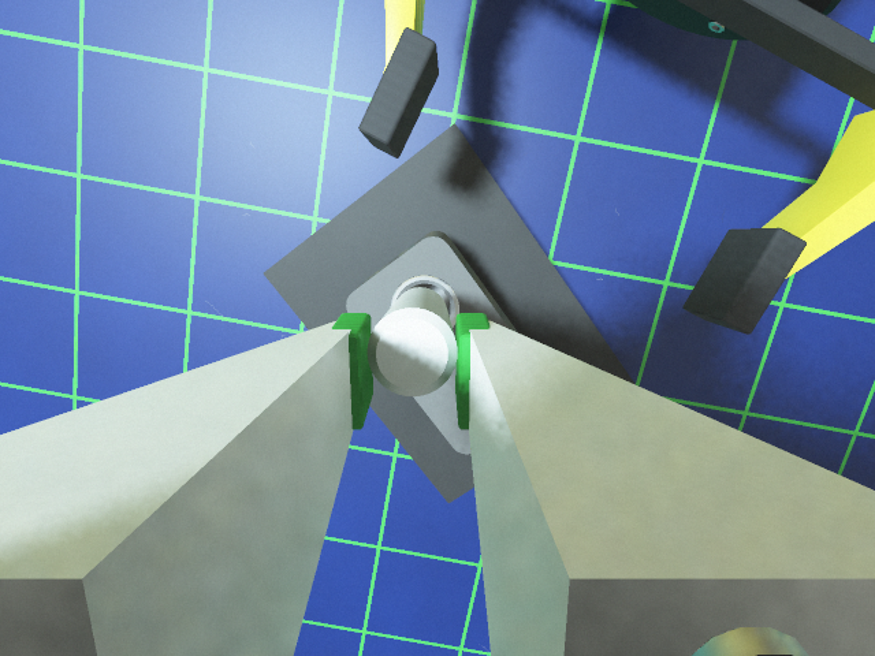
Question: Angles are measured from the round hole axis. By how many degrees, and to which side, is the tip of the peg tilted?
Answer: 2° to the left
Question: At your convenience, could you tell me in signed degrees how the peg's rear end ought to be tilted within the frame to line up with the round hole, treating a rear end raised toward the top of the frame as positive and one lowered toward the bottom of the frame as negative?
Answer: -6°
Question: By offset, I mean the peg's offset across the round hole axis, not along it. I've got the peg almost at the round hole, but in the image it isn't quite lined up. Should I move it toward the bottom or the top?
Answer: bottom
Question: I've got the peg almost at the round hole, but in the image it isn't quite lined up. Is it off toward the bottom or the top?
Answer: top
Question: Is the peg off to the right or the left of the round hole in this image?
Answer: The left
